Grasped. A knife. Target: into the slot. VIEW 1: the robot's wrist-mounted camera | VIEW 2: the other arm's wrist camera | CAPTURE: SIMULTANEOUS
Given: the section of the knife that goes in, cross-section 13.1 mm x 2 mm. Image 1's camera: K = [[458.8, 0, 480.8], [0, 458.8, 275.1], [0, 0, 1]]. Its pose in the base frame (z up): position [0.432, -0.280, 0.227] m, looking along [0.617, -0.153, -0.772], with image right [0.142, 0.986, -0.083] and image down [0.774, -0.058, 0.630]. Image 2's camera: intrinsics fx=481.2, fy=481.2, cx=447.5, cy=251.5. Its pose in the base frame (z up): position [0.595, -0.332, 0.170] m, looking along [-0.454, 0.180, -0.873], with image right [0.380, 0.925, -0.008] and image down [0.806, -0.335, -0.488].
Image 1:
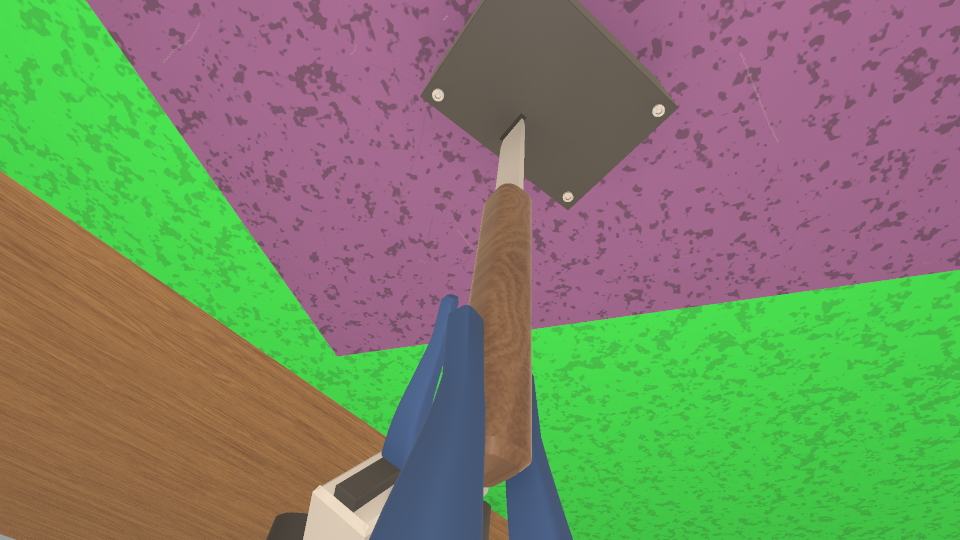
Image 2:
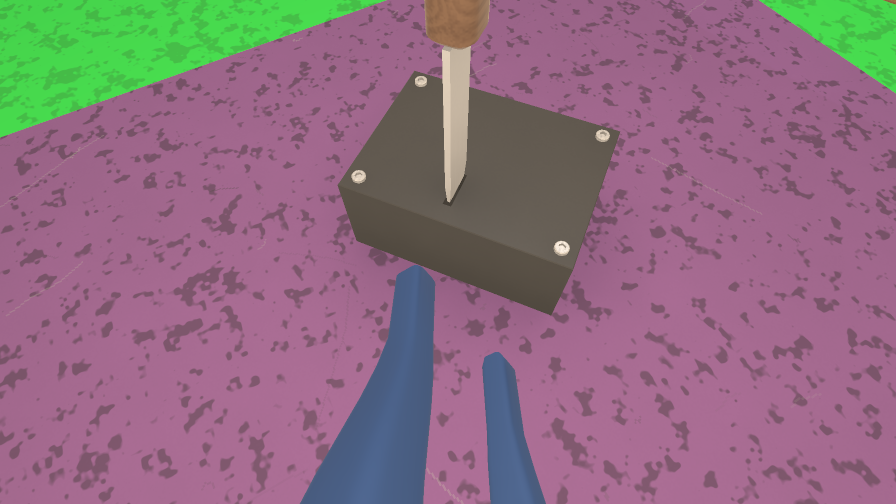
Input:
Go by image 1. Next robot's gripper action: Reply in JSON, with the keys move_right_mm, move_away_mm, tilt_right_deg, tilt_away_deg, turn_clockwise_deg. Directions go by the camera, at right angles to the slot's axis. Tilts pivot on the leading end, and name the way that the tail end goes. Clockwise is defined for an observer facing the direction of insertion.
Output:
{"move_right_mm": -0.2, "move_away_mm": -0.4, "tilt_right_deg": 0, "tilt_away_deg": 0, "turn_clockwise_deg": 0}
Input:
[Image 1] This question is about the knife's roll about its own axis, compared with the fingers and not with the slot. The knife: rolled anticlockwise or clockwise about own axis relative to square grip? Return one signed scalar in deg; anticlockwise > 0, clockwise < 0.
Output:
18
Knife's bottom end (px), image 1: (513, 130)
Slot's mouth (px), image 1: (512, 128)
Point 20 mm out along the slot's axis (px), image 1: (511, 148)
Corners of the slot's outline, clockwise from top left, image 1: (521, 113), (526, 117), (505, 143), (499, 138)
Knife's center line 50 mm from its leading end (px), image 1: (508, 187)
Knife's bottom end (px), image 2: (455, 188)
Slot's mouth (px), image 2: (455, 189)
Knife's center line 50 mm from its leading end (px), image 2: (457, 66)
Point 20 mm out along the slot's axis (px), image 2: (455, 149)
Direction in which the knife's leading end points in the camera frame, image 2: [0.01, 0.49, 0.87]
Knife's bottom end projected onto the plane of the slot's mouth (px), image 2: (455, 190)
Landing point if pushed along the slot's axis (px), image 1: (513, 129)
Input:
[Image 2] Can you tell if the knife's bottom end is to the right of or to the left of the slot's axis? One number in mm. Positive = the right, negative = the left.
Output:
0.3
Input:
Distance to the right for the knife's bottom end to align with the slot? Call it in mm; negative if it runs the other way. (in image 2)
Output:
-0.3
